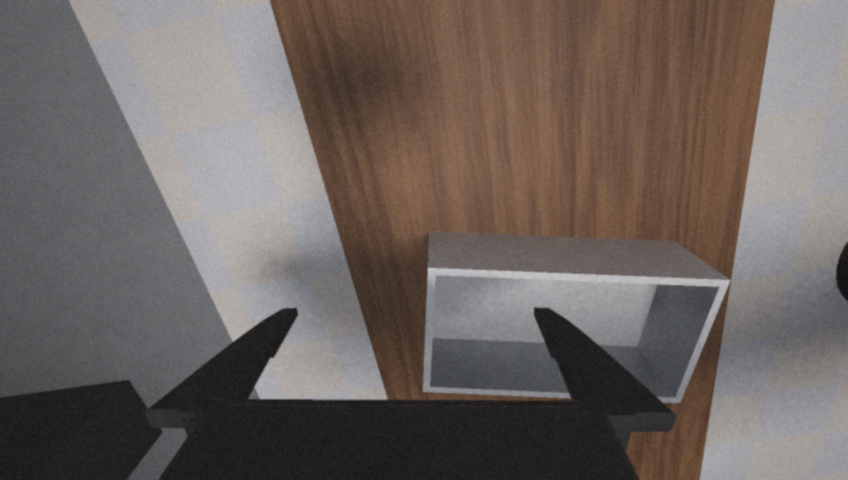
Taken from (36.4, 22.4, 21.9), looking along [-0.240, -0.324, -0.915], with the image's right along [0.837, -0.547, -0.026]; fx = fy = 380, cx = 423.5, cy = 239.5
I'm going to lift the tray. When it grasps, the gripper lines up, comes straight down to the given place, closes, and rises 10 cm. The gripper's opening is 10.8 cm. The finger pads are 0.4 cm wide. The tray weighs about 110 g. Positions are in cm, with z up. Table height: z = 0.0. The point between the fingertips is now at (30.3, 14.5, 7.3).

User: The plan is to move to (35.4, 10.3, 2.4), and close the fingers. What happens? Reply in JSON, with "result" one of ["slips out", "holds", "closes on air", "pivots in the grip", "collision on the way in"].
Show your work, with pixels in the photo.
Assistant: Open fingertips: (439, 274) and (627, 273)
Their height above the table: 2.4 cm
Way in: a finger hits the tray at (434, 294).
Answer: {"result": "collision on the way in"}

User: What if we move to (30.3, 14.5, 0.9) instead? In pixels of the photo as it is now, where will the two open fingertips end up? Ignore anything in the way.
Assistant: (331, 251) and (508, 250)

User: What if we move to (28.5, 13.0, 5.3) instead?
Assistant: (304, 323) and (507, 323)

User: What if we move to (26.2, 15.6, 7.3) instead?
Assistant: (218, 332) and (444, 332)

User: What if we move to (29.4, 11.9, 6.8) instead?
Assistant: (322, 349) and (539, 350)

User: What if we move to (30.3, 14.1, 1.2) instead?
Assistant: (335, 258) and (512, 256)

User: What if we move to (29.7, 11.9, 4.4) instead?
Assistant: (337, 317) and (532, 317)

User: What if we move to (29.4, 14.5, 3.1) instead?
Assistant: (310, 275) and (501, 274)

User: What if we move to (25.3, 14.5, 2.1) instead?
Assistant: (264, 298) and (438, 298)
